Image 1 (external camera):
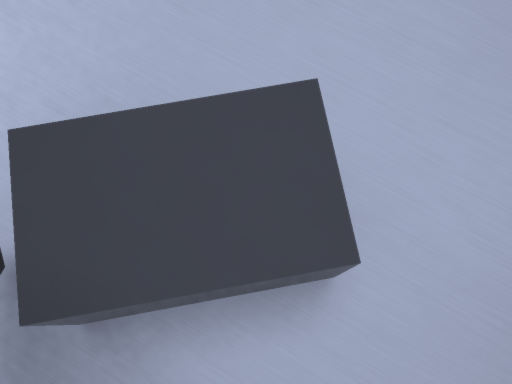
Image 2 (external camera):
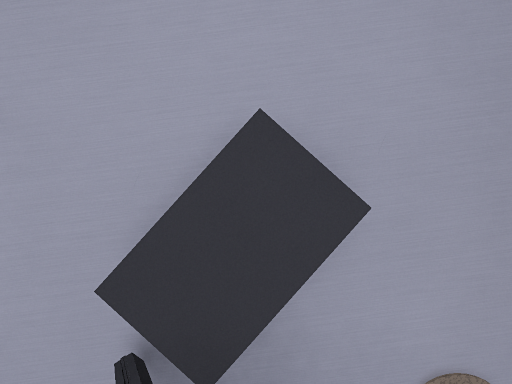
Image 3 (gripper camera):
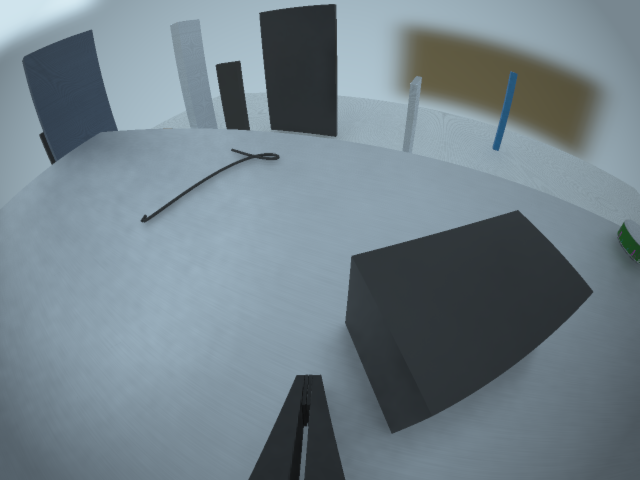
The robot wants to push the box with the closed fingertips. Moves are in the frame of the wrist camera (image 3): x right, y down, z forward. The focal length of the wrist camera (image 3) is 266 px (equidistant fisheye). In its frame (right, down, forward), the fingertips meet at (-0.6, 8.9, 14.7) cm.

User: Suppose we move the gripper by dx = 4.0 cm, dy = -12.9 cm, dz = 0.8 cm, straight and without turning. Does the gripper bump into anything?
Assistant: Yes

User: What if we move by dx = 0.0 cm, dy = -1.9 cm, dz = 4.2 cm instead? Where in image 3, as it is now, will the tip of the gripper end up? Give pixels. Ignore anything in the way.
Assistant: (311, 334)
